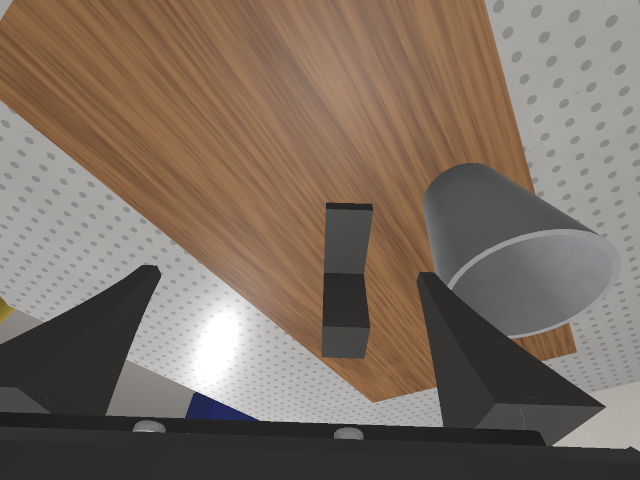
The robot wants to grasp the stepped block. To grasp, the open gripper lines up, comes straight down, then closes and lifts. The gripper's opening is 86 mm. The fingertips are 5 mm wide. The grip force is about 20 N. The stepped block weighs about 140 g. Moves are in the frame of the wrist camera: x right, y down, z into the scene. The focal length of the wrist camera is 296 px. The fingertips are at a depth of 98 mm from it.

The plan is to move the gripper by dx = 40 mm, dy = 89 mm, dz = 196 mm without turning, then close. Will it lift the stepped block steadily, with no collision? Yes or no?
No

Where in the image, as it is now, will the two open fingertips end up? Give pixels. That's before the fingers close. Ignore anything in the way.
[305, 339] and [392, 341]

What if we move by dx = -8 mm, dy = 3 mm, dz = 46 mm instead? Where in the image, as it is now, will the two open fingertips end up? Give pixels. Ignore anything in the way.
[193, 266] and [369, 271]

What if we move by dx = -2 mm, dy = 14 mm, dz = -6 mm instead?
[142, 318] and [419, 325]
